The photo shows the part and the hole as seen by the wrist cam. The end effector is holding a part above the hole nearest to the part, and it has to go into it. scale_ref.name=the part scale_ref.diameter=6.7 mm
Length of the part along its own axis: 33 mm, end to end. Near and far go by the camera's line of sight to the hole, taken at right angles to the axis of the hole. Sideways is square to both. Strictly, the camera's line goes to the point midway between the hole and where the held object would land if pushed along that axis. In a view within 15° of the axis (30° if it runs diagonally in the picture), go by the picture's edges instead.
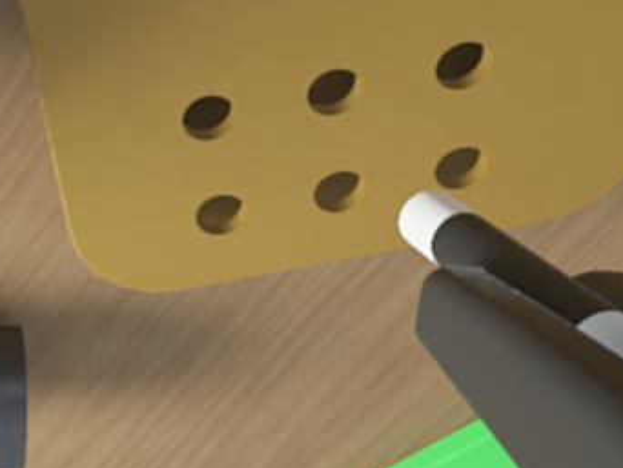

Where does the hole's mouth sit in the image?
(334, 92)
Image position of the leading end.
(429, 218)
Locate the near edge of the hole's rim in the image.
(323, 73)
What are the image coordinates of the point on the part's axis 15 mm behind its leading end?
(497, 268)
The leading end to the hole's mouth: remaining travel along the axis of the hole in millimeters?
27.0 mm
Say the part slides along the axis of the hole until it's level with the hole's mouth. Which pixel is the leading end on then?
(357, 96)
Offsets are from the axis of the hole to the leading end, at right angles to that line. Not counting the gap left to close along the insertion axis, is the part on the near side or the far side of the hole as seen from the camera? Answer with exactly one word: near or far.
far
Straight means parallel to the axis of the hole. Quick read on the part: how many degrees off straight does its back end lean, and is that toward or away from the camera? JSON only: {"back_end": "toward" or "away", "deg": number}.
{"back_end": "toward", "deg": 12}
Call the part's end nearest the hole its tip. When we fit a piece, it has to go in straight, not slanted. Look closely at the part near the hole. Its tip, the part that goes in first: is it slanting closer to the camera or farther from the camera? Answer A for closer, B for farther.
B
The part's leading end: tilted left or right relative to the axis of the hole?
Left
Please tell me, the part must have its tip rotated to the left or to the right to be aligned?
To the right.
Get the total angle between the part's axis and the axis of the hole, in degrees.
17
